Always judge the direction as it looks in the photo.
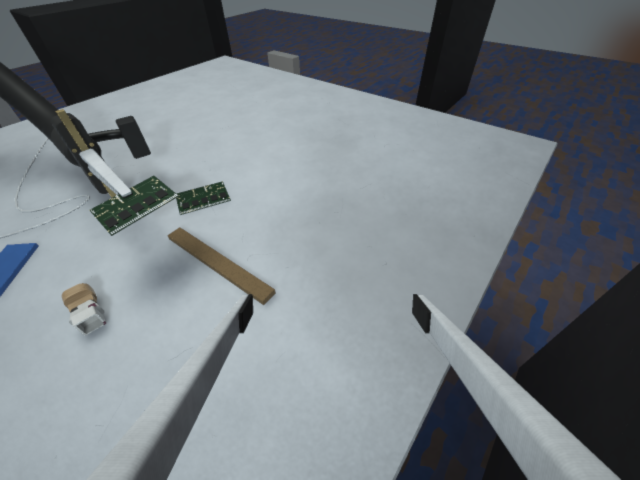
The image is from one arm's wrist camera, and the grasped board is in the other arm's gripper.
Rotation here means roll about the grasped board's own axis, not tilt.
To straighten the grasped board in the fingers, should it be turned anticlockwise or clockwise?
clockwise
